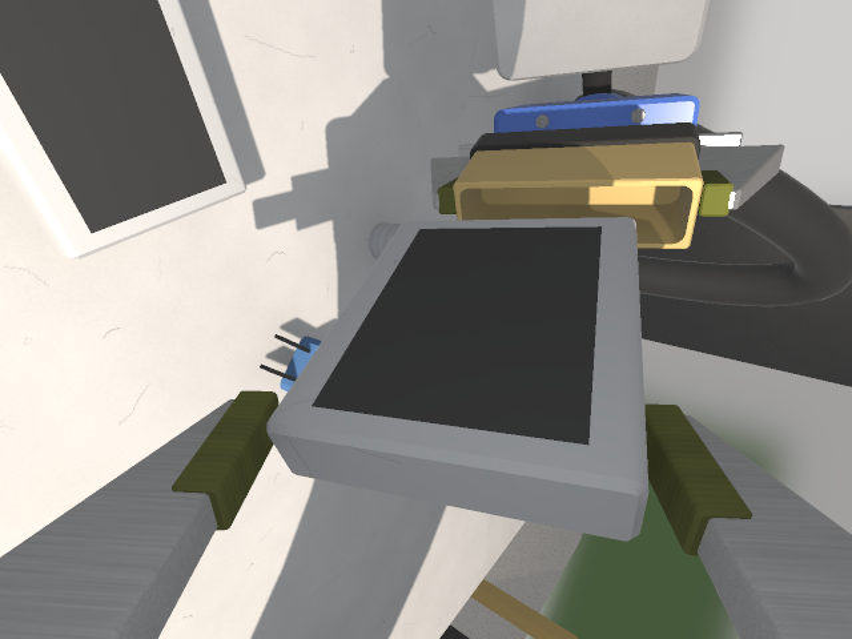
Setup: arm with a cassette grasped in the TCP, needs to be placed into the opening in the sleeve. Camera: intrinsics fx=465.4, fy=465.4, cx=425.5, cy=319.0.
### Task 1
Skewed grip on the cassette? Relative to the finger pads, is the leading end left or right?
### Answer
right

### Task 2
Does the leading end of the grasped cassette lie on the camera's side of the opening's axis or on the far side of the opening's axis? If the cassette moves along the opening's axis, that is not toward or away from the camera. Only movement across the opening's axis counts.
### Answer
far side

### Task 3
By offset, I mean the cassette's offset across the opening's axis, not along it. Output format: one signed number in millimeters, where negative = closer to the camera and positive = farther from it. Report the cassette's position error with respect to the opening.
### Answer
2.3

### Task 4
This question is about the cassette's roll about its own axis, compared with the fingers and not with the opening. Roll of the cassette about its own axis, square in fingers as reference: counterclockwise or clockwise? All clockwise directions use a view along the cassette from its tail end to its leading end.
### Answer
counterclockwise

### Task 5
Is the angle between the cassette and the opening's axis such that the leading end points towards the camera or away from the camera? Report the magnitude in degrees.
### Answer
1° towards

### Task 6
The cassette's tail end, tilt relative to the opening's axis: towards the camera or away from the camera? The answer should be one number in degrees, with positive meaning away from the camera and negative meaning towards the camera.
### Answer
1

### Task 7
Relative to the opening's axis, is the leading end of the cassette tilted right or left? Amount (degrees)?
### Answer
2° left

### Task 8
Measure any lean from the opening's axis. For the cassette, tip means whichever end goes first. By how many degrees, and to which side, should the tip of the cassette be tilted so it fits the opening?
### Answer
2° to the right

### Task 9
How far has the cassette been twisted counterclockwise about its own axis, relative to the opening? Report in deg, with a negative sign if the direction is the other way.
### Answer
1

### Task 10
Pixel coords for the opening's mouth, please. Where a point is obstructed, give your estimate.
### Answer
[566, 215]

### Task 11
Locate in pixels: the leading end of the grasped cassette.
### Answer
[510, 242]

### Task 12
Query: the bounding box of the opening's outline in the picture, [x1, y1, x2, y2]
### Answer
[458, 185, 695, 244]

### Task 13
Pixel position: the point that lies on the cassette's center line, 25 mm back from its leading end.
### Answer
[489, 308]

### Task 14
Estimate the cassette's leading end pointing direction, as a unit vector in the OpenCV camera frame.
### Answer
[0.30, -0.64, 0.71]

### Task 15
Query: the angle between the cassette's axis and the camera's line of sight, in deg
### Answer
32

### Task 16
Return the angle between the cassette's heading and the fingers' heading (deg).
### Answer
20

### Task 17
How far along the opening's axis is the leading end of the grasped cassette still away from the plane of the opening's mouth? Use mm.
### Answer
15.5 mm

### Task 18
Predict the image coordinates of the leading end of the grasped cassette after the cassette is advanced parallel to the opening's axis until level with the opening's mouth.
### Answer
[522, 212]

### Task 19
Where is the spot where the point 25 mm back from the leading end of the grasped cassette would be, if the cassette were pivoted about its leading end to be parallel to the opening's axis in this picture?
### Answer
[486, 306]

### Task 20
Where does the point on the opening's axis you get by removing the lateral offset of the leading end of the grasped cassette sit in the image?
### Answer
[558, 246]
